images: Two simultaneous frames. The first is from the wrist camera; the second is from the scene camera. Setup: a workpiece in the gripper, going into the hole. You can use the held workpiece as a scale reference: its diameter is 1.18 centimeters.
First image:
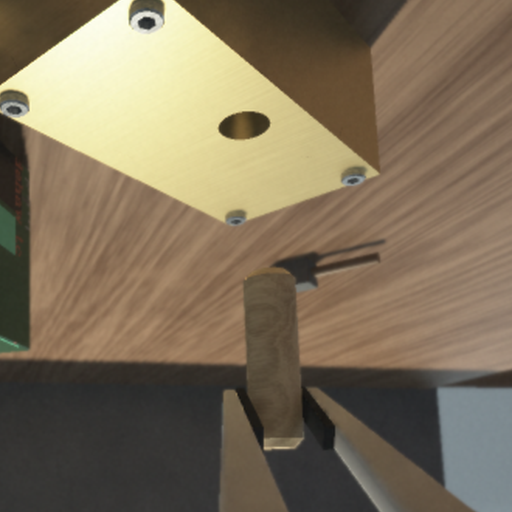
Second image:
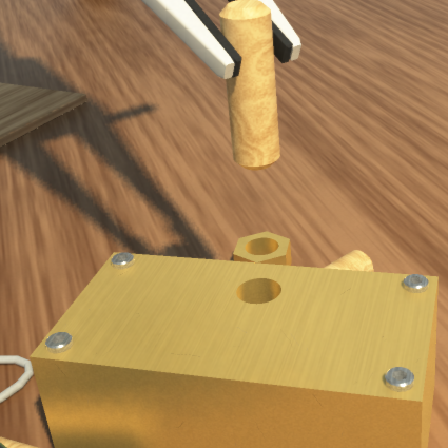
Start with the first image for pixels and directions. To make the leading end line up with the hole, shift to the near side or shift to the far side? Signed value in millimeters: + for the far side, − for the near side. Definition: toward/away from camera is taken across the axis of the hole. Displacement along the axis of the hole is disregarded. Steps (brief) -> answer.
The first image: leading end at (268, 272), hole at (244, 126)
The second image: leading end at (257, 163), hole at (258, 290)
Let g be the gap along the axis, d the offset away from the first image's camera, and s the offset to the right in the first image
s ≈ 3.9 mm
In the first image it looks 31.4 mm out along the axis: 0.87 g + 0.5 d - 0.01 s = 31.4
In the second image it looks 31.9 mm out along the axis: 0.83 g - 0.43 d + 0.36 s = 31.9
Solving: g = 36.5 mm, d = -0.6 mm
=> 0.6
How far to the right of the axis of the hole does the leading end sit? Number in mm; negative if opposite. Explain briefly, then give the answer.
Leading end at (268, 272), hole at (244, 126)
Gap along the axis ≈ 36.5 mm
Pushed straight in, it lands at (260, 123)
Its miss has a component of 16.6 px right
Scale that way ≈ 4.31 px/mm
Offset = 16.6 / 4.31 = 3.9 mm
=> 3.9
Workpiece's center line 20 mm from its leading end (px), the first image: (272, 358)
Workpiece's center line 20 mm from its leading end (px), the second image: (251, 87)
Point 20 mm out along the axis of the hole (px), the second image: (252, 226)
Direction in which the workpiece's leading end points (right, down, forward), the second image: [0.06, 0.87, 0.49]
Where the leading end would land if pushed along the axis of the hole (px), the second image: (268, 284)
